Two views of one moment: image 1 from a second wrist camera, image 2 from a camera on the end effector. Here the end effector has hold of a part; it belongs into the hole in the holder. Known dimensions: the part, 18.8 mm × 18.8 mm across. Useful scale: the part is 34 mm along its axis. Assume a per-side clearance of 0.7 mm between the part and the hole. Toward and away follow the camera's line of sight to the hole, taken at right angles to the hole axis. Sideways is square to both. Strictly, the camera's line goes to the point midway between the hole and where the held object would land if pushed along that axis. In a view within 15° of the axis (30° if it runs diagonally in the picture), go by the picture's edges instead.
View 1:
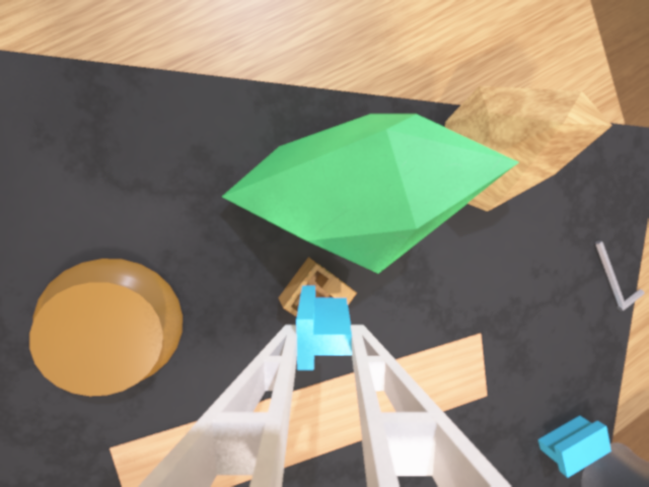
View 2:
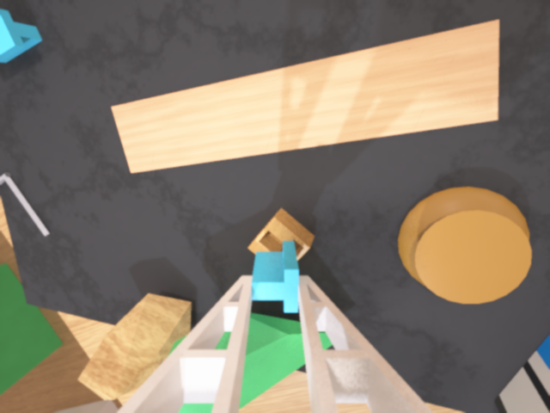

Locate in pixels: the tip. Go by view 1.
(324, 306)
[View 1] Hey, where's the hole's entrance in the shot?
(321, 300)
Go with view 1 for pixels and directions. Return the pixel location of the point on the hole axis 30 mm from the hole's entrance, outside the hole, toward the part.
(340, 323)
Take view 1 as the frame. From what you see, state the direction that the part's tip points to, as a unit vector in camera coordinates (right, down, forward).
[0.00, -0.23, 0.97]
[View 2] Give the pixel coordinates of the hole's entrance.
(277, 248)
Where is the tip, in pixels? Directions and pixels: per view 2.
(275, 258)
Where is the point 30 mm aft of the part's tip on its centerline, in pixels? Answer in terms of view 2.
(275, 286)
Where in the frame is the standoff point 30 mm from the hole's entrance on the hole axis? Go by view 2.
(261, 276)
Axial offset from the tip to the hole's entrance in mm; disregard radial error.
11 mm
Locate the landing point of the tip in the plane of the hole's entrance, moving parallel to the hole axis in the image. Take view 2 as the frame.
(280, 249)
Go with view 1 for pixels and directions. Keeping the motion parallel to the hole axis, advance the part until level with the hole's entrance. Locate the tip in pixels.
(318, 299)
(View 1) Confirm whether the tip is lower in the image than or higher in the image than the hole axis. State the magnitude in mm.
higher, 1 mm
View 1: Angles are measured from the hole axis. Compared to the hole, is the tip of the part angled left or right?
Right.
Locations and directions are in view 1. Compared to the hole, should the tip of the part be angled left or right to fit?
Left.
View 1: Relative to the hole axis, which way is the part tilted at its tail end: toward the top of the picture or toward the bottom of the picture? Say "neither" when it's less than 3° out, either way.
down
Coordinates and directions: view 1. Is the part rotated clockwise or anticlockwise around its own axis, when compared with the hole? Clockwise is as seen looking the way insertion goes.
anticlockwise
